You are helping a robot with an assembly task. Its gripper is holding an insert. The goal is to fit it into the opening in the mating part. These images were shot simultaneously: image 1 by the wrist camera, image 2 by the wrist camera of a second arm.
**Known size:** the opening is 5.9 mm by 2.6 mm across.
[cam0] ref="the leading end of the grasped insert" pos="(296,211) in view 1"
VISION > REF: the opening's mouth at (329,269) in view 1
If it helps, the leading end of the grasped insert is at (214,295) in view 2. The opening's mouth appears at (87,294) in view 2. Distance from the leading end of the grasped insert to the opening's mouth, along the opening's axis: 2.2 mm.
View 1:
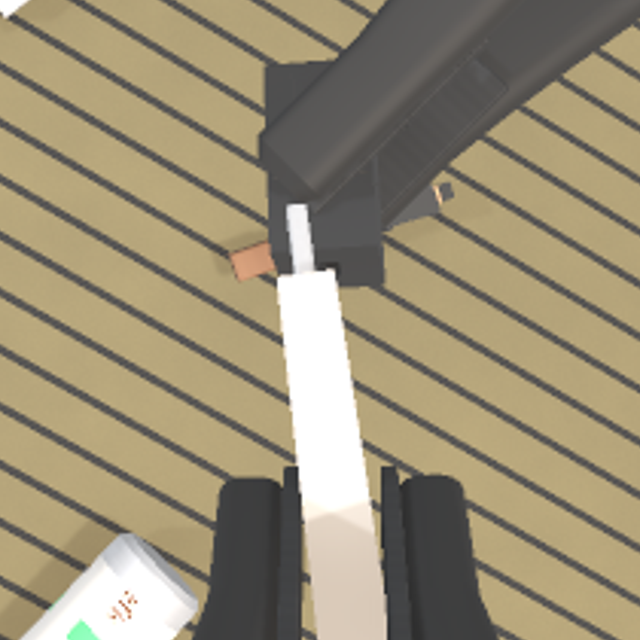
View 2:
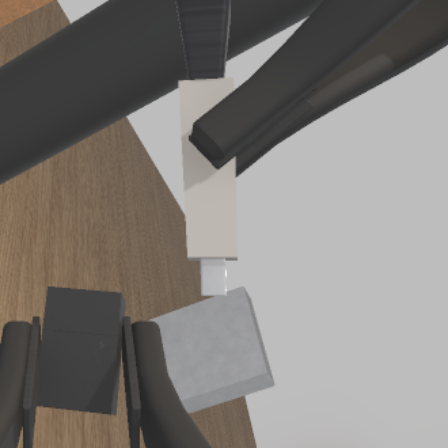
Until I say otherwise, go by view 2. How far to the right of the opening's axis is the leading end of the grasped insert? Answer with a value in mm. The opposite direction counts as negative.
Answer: 27.3
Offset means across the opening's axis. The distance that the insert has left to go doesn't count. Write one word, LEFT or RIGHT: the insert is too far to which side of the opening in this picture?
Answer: RIGHT
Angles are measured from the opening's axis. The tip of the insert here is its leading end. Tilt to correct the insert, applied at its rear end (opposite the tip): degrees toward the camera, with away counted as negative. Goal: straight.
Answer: -5°
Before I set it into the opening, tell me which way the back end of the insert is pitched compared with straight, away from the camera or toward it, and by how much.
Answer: Toward the camera by 5°
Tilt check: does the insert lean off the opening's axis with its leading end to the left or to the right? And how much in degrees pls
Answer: right, 5 degrees
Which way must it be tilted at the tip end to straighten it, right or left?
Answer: left
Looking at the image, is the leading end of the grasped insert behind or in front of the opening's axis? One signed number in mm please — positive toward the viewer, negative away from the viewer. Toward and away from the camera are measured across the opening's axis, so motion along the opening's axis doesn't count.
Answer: 0.2
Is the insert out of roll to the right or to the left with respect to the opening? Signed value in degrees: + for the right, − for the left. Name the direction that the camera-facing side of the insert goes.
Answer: -4
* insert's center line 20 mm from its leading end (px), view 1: (322,404)
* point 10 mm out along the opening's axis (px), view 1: (333,351)
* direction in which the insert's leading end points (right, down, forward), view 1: [-0.12, -0.92, 0.36]
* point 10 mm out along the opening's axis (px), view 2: (92,249)
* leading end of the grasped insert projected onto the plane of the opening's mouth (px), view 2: (213,306)
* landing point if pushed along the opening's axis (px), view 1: (295,191)
